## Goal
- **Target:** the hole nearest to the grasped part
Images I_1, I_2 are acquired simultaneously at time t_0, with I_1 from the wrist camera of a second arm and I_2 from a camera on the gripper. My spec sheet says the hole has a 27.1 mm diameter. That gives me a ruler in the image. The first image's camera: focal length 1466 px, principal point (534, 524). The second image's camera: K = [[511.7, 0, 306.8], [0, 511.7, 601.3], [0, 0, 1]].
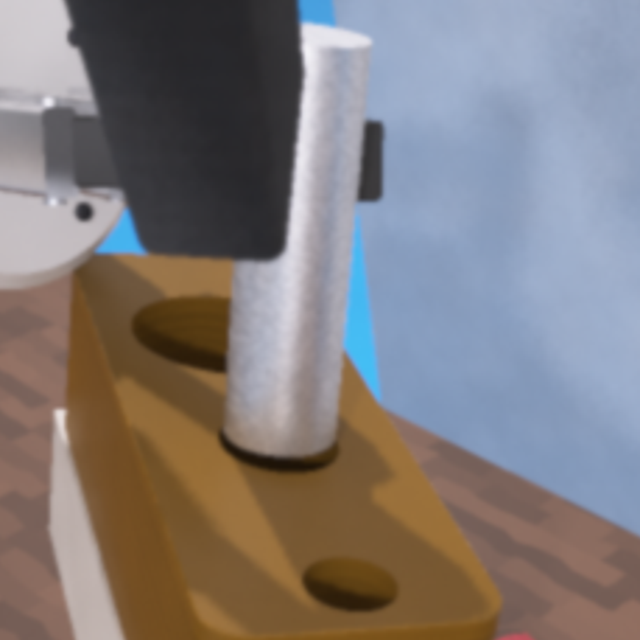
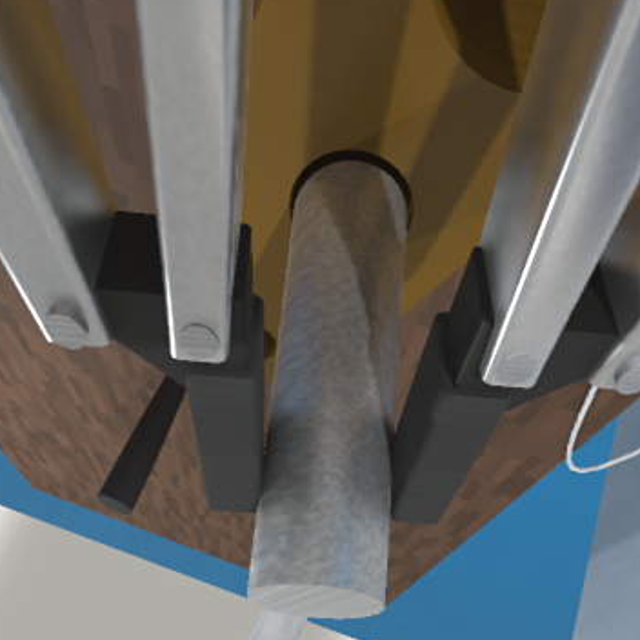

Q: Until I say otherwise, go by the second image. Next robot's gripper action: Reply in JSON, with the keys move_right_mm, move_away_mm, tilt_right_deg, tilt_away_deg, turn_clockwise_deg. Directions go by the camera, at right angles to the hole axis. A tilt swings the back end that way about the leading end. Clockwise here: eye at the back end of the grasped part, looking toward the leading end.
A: {"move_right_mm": 0.0, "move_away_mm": 0.2, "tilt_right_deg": -1, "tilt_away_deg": 5, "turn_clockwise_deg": 0}
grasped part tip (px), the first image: (280, 433)
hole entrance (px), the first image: (279, 442)
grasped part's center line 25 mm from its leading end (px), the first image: (287, 326)
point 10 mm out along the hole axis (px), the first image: (284, 403)
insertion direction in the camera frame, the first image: [-0.20, 0.85, 0.49]
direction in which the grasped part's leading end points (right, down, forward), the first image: [-0.14, 0.89, 0.44]
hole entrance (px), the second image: (350, 212)
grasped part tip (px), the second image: (349, 221)
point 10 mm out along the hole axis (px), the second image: (346, 253)
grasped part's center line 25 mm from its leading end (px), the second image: (341, 317)
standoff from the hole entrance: 2.3 mm
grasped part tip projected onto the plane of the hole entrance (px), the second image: (350, 211)
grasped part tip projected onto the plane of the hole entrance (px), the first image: (278, 442)

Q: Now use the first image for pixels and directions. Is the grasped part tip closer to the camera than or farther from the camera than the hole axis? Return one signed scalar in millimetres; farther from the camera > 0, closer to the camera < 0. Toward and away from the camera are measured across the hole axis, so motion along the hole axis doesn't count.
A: 0.2
